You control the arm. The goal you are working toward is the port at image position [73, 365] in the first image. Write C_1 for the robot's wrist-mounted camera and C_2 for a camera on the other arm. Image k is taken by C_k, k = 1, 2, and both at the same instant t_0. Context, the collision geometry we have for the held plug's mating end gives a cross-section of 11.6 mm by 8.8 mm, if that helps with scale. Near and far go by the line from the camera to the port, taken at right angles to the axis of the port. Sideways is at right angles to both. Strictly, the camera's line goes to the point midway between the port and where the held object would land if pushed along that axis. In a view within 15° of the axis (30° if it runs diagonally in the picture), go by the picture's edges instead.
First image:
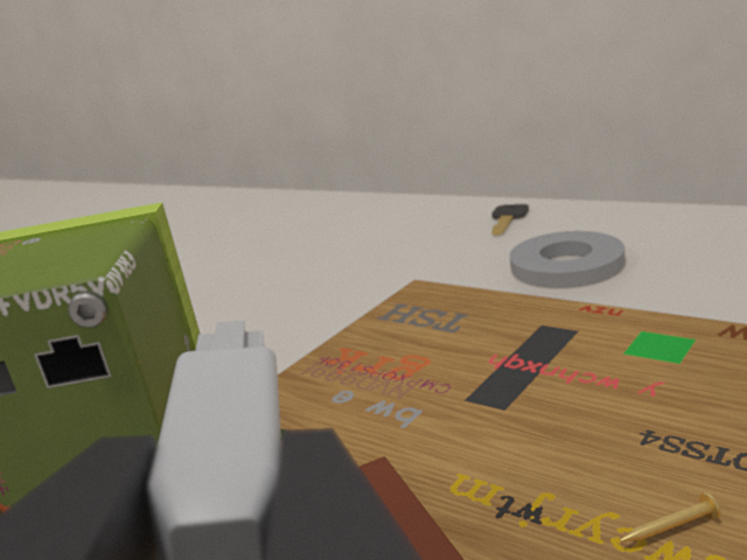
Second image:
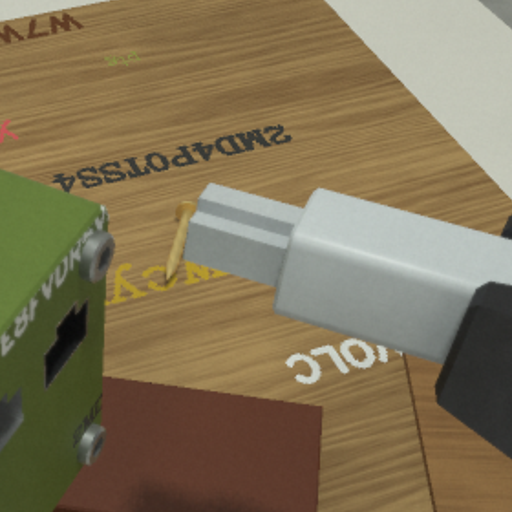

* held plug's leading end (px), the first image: (232,348)
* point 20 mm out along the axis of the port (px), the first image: (35,422)
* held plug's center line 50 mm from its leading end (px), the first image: (219,525)
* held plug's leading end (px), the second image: (197,222)
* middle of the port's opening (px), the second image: (66,344)
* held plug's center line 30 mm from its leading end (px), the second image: (393,278)
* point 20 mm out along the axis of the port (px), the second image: (199,397)
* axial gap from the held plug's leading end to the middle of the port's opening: 5.3 mm
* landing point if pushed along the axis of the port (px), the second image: (166,211)
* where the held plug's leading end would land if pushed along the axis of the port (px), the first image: (235,335)
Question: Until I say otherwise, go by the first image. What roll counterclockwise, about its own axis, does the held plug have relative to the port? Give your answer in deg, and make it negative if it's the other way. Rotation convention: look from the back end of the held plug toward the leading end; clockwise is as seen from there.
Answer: -9
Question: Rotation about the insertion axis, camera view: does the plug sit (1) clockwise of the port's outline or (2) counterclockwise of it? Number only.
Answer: 1
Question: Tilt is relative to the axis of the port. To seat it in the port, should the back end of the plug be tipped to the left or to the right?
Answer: left
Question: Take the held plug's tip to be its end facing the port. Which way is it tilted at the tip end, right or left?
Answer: left
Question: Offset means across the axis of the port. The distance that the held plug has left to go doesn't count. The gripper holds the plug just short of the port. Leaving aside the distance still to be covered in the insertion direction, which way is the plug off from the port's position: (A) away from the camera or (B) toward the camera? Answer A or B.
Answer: B
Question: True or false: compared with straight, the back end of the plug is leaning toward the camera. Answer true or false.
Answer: true
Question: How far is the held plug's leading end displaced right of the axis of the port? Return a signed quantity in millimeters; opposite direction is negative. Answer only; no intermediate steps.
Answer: 25.3
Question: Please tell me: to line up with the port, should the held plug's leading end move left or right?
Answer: left
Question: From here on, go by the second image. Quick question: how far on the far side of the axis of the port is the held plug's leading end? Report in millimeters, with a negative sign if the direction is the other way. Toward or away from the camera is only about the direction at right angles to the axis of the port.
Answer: 22.0
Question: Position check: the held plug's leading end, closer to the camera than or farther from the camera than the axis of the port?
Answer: farther
